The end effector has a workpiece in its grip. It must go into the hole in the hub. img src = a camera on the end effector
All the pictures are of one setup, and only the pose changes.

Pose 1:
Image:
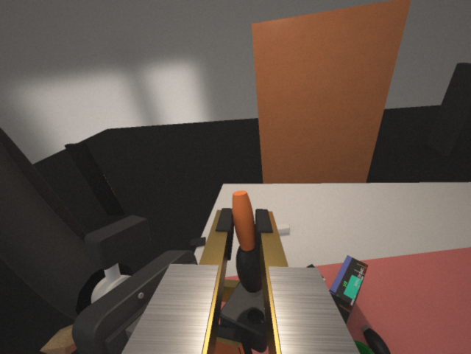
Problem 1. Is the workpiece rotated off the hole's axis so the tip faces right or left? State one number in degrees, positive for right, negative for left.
9
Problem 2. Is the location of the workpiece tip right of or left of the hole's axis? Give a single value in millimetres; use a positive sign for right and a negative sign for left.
-2

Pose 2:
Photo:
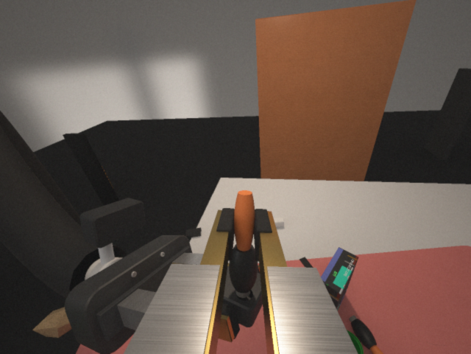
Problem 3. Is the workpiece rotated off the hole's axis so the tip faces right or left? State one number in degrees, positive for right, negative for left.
2
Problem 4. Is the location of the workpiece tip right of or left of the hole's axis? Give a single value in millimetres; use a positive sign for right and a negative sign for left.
-1

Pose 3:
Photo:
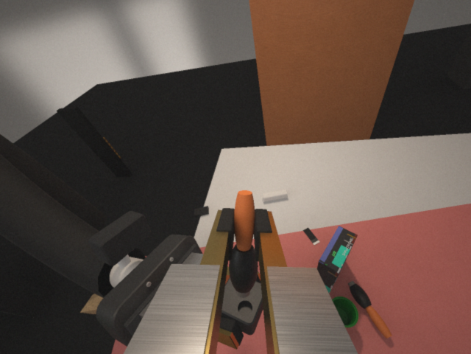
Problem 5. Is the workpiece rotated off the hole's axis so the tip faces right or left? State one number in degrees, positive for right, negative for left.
-5
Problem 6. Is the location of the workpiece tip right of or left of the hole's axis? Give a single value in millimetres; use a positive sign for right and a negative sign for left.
0

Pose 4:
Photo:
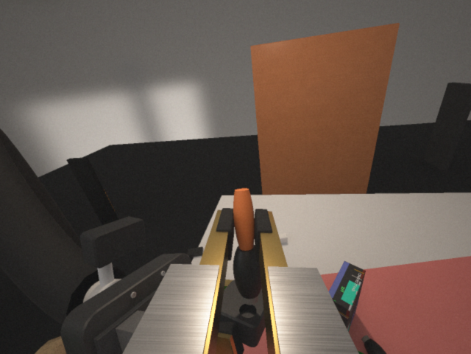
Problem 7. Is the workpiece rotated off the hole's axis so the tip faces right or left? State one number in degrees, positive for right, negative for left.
6
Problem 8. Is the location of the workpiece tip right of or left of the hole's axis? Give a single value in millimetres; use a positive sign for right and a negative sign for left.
2

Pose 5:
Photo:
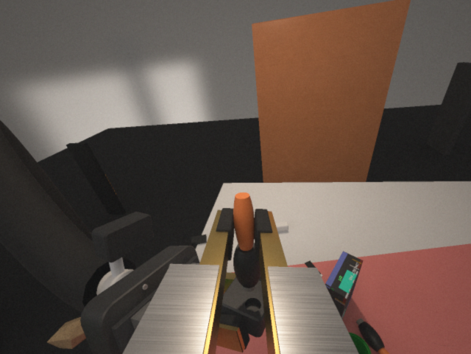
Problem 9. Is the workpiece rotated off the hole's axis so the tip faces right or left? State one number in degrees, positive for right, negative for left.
4
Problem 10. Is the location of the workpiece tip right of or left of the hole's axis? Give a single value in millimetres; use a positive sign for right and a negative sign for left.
-3

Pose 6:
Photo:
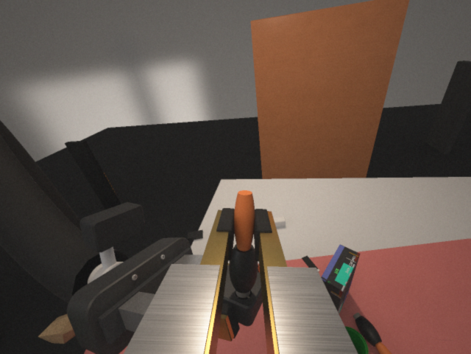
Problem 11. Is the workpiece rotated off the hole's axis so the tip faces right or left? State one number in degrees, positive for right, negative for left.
0
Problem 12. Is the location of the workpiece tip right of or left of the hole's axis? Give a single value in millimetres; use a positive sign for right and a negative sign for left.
0

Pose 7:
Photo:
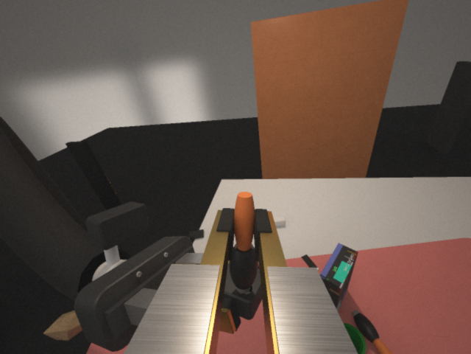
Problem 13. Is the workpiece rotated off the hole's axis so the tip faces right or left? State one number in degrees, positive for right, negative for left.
0
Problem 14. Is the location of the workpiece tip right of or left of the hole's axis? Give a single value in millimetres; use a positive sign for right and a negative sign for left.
-1
